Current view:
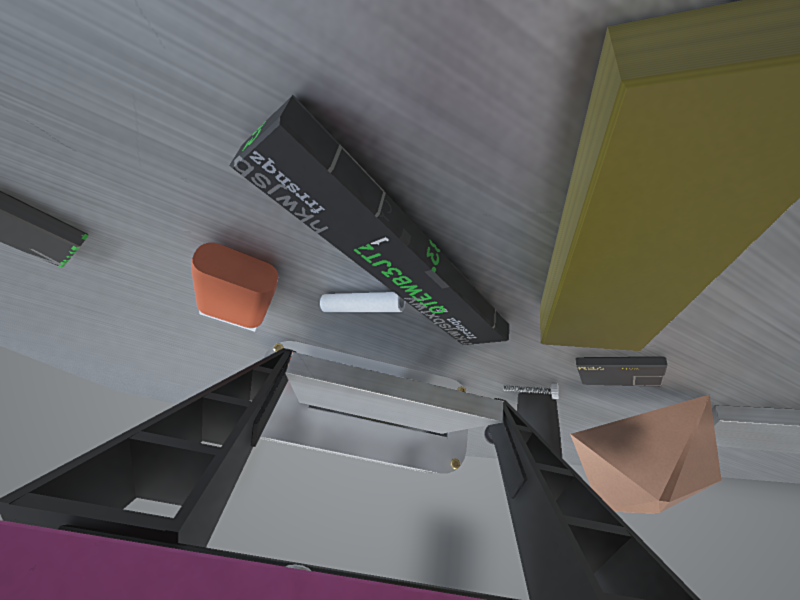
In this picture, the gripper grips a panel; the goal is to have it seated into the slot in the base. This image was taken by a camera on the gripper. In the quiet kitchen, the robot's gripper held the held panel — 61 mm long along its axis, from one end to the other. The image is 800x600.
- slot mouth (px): (381, 413)
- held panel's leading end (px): (373, 411)
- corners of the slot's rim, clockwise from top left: (313, 389), (449, 419), (447, 437), (308, 407)
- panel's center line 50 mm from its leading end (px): (393, 393)
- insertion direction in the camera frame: [-0.21, 0.43, 0.88]
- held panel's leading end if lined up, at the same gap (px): (383, 411)
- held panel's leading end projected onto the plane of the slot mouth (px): (371, 413)
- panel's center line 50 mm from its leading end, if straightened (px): (393, 393)
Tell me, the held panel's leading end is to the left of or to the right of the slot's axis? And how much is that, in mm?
left, 5 mm
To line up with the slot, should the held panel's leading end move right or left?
right
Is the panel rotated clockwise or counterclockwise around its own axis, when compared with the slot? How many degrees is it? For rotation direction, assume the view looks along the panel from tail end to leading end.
0 degrees
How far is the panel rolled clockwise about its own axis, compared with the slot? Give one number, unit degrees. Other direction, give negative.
0
